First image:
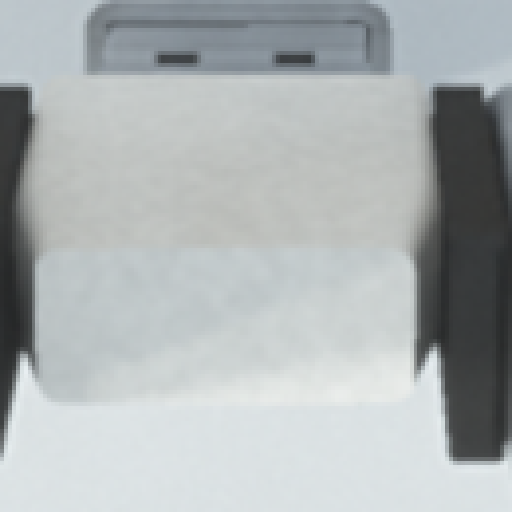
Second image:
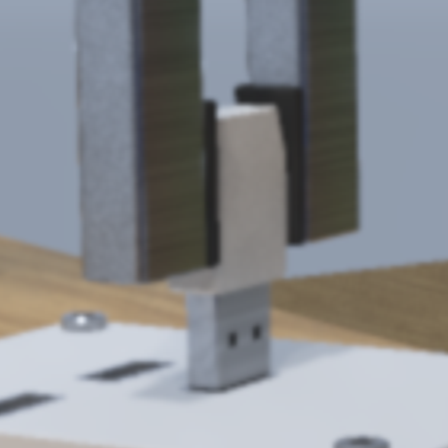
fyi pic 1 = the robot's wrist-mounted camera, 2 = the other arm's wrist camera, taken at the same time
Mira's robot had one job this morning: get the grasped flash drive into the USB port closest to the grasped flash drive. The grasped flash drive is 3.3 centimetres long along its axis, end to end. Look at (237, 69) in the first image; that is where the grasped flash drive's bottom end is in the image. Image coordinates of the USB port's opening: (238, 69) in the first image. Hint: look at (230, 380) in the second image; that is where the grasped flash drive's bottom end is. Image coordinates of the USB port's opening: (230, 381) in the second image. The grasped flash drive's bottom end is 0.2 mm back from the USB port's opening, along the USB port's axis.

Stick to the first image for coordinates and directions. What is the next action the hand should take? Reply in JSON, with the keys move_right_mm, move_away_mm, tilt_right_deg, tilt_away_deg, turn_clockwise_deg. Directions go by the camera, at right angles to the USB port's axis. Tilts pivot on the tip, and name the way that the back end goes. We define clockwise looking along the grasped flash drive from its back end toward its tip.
{"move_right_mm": 0.0, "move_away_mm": 0.1, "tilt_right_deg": 0, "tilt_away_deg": 0, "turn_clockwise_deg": 0}
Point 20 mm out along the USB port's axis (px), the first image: (230, 211)
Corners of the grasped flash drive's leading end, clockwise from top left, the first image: (108, 23), (366, 22), (366, 115), (110, 115)
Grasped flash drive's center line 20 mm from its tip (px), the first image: (230, 212)
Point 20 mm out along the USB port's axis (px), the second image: (227, 220)
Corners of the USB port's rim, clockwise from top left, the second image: (185, 389), (241, 371), (274, 374), (218, 392)
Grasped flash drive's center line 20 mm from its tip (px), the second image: (227, 219)
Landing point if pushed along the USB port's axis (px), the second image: (230, 381)
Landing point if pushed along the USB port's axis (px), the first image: (238, 68)
